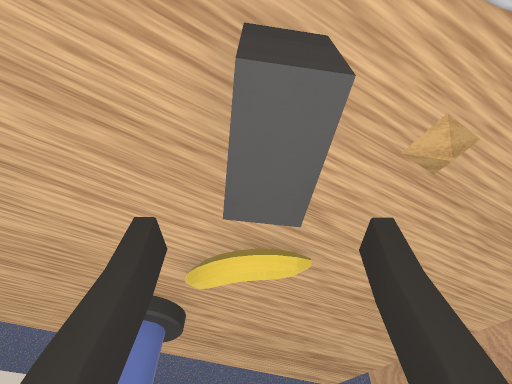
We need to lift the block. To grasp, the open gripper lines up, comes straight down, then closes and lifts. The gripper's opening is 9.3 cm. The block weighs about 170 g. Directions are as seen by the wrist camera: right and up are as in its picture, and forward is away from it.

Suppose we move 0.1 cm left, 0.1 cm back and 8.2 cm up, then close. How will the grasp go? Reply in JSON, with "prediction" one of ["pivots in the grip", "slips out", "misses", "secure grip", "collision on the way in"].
{"prediction": "secure grip"}

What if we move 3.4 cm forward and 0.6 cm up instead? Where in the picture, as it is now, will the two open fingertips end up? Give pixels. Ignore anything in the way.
[181, 215] and [341, 215]

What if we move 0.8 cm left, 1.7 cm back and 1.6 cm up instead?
[127, 201] and [360, 201]

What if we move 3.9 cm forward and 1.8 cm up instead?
[183, 195] and [339, 195]

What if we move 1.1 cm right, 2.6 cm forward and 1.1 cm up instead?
[198, 207] and [366, 208]

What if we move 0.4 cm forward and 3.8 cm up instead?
[164, 152] and [361, 152]

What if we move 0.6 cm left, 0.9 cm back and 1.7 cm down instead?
[141, 276] and [358, 277]

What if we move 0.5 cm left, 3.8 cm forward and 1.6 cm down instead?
[175, 251] and [331, 252]

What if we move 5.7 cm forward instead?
[190, 221] and [330, 222]
